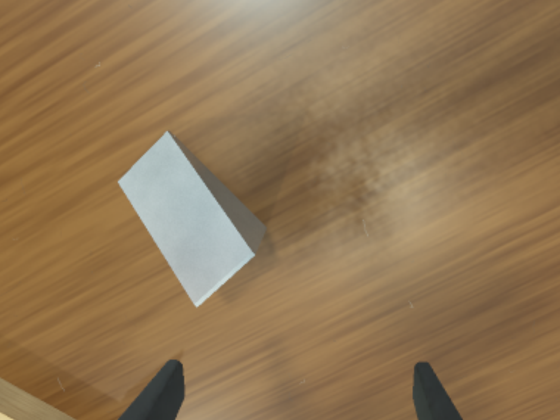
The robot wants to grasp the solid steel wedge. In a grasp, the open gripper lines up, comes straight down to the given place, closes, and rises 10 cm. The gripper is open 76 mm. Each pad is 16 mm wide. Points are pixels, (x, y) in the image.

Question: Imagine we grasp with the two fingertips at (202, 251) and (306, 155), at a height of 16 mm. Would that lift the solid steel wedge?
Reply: No
